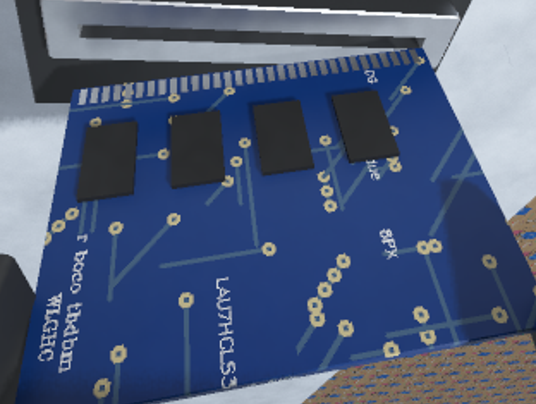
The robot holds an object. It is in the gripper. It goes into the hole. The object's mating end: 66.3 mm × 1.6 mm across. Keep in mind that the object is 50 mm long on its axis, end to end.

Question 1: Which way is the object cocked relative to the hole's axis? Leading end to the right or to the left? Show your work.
Leading end at [254, 70]
50 mm back along its center line: [299, 371]
If it were straight, that would be at [285, 374]
The difference has a component of 13.9 px to the right
At about 8.27 px/mm, that's 13.9 / 8.27 = 1.7 mm
Its tail end leans asin(1.7 / 50) = 2° that way, so its leading end points to the left
Final answer: left
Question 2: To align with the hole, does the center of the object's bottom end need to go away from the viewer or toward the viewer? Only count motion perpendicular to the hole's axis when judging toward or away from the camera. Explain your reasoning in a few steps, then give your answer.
Leading end at [254, 70], hole at [262, 37]
Gap along the axis ≈ 6.2 mm
Pushed straight in, it lands at [252, 47]
Its miss has a component of 7.9 px away from the viewer
Scale that way ≈ 3.6 px/mm
Offset = 7.9 / 3.6 = 2.2 mm
Final answer: toward
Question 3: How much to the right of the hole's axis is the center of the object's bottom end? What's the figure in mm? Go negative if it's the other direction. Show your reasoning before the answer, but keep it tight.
Leading end at [254, 70], hole at [262, 37]
Gap along the axis ≈ 6.2 mm
Pushed straight in, it lands at [252, 47]
Its miss has a component of 11.1 px to the left
Scale that way ≈ 5.07 px/mm
Offset = 11.1 / 5.07 = 2.2 mm
Final answer: -2.2
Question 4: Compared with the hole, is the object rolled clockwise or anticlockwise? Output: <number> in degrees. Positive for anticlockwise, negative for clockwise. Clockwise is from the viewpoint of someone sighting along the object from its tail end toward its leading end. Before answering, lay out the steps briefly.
Across its leading end, its midline runs from [81, 91] to [415, 50]
Matched to the hole, that would run from [76, 69] to [409, 70]
So it's rolled about 10° anticlockwise
Final answer: 10
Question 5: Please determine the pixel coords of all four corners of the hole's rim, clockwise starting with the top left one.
[78, 24], [426, 37], [420, 49], [79, 38]
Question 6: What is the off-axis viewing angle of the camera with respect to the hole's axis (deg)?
44
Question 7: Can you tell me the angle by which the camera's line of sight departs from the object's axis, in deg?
47
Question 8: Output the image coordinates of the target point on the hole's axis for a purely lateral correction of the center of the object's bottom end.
[265, 60]
